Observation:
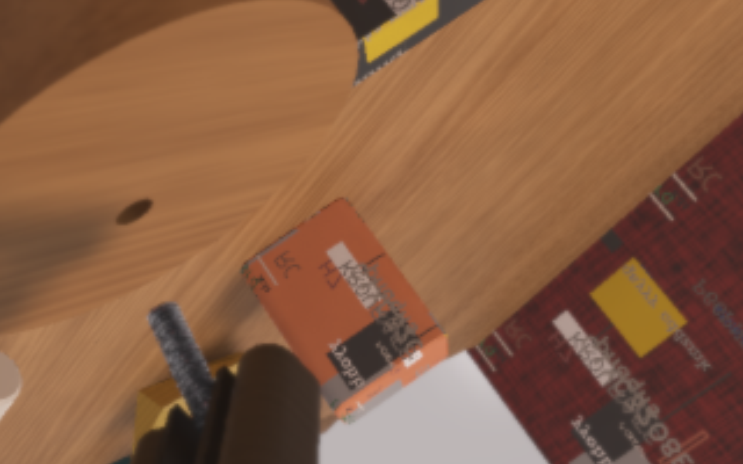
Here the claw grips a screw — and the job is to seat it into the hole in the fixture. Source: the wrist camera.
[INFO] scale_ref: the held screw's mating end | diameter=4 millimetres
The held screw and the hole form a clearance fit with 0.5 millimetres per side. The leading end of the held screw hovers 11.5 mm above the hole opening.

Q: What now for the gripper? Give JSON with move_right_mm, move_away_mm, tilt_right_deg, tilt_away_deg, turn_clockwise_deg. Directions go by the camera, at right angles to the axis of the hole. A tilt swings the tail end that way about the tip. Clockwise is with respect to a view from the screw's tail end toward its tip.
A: {"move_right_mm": 3.4, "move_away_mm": -1.8, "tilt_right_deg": 6, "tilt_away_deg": 12, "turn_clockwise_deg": 0}
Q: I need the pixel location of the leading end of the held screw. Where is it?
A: x=162, y=310
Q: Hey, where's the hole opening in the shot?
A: x=134, y=212
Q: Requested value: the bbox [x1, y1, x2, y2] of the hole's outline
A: [115, 198, 152, 225]
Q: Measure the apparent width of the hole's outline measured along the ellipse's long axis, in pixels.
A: 42 px
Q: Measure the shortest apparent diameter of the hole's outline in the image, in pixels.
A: 17 px
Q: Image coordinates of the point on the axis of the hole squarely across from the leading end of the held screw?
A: x=184, y=290
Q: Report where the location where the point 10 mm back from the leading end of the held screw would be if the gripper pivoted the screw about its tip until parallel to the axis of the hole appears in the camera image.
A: x=207, y=383
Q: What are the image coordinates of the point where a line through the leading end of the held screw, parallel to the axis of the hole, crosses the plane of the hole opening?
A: x=113, y=232
